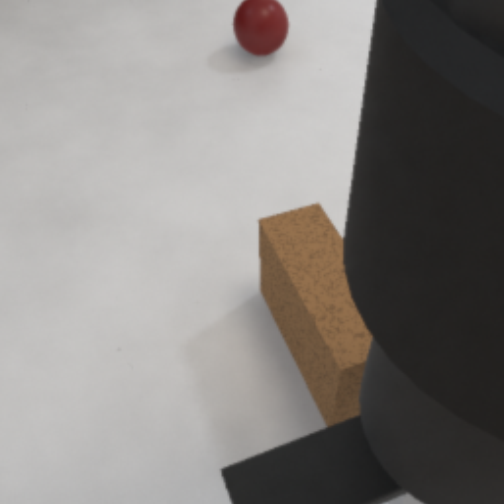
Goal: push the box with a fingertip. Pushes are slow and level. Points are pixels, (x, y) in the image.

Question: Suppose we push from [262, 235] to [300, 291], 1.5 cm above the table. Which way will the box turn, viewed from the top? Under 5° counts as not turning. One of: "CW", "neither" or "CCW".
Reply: neither
